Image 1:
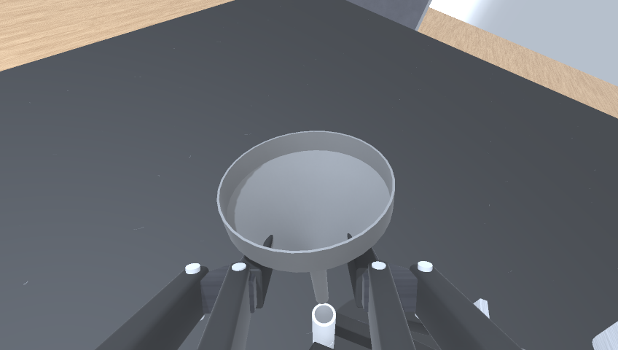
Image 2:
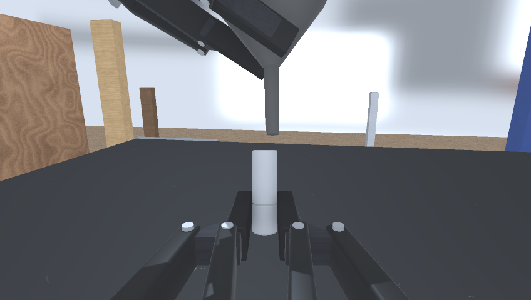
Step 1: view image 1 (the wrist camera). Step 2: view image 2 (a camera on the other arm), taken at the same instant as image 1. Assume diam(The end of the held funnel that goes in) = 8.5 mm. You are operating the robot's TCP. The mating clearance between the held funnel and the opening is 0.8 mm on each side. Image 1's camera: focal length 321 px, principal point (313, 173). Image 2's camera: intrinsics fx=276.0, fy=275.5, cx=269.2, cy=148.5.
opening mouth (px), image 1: (323, 314)
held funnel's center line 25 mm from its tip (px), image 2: (271, 88)
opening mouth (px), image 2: (264, 150)
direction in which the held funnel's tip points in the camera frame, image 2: [0.02, 0.99, -0.12]
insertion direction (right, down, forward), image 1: [0.01, 0.76, 0.65]
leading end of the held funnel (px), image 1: (322, 297)
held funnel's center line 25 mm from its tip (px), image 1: (318, 271)
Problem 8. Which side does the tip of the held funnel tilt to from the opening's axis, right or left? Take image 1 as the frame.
right
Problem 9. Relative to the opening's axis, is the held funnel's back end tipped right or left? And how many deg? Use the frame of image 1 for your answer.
5 deg left
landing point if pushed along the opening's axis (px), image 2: (272, 150)
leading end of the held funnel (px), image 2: (272, 134)
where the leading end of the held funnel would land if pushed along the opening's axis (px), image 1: (322, 305)
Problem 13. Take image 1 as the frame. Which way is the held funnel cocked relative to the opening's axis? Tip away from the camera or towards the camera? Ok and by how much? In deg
0 deg
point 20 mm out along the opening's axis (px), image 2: (264, 112)
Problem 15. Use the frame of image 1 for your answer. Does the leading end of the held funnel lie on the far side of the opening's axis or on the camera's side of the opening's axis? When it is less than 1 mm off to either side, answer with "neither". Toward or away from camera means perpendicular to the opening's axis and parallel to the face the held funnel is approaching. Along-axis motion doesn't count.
far side
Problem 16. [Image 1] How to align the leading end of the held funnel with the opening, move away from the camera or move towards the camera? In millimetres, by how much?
4.6 mm towards
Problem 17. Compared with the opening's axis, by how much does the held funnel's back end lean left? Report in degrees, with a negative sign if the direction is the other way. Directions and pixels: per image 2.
1
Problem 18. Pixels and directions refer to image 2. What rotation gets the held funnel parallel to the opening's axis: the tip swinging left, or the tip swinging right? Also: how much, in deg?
1 deg left
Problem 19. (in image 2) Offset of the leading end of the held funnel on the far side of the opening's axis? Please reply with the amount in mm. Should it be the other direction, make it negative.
2.1
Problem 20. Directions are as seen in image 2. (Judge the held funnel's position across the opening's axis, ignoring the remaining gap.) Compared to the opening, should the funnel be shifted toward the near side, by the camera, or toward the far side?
Toward the near side, 2.1 mm.
